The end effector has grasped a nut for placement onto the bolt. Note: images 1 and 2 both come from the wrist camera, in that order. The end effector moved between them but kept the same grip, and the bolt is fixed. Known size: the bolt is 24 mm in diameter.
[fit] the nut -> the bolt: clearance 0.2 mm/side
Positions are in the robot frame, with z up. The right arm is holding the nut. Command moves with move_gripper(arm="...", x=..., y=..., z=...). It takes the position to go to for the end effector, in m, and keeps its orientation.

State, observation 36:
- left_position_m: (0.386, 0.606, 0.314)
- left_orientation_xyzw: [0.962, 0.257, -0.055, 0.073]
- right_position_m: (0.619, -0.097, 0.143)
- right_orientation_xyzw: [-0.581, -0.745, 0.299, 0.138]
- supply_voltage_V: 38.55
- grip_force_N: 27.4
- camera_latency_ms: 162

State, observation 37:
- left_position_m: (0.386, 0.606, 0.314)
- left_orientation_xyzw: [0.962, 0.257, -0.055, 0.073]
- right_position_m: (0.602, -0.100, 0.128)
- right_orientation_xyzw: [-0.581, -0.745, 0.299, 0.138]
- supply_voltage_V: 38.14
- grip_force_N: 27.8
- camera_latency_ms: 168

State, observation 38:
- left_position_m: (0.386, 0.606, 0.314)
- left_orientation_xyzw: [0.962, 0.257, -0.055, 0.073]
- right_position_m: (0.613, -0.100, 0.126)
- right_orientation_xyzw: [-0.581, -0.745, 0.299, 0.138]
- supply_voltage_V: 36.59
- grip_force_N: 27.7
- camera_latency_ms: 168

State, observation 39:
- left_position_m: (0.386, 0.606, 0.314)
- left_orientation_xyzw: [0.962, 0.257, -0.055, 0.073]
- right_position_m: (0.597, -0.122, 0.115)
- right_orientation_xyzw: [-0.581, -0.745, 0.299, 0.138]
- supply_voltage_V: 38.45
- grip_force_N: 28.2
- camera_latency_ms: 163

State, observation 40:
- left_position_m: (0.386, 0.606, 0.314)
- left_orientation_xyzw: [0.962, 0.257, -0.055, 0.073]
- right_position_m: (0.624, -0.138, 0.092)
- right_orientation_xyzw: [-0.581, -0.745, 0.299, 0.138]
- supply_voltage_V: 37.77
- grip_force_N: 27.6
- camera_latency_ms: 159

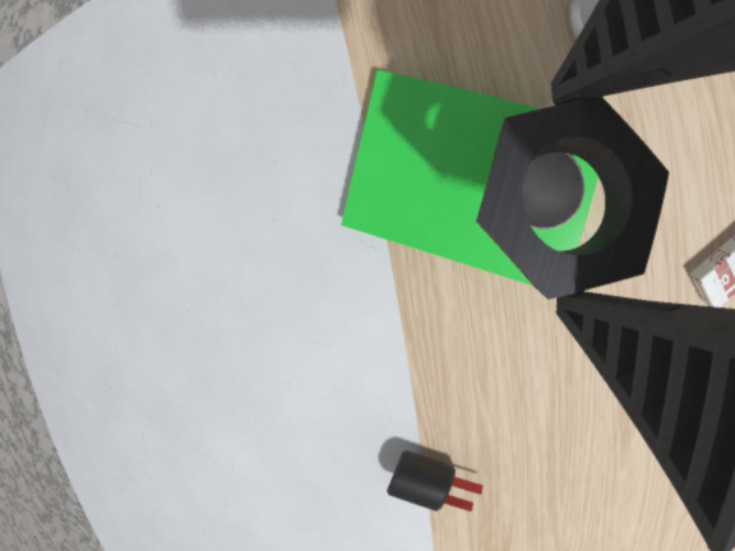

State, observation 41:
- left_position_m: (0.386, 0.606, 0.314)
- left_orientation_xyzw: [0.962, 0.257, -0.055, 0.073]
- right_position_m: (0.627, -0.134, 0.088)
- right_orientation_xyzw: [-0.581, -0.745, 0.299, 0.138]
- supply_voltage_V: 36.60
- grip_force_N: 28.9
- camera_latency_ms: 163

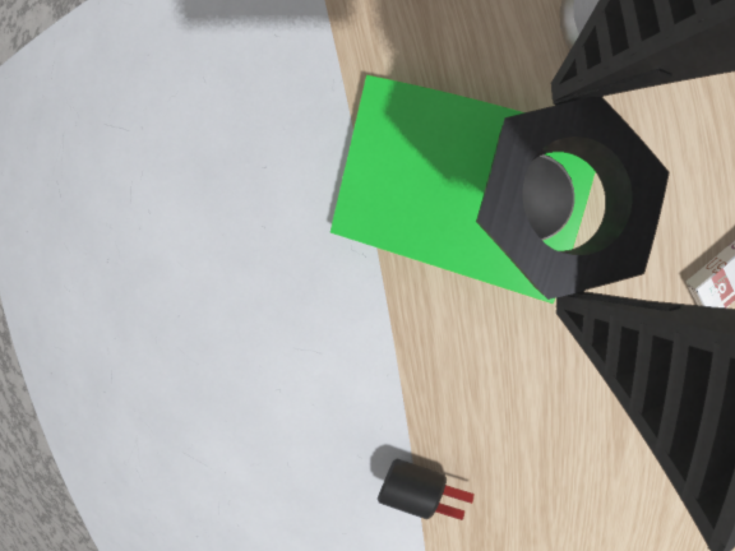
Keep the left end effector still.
move_gripper(arm="left", x=0.386, y=0.606, z=0.314)

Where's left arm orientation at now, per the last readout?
[0.962, 0.257, -0.055, 0.073]
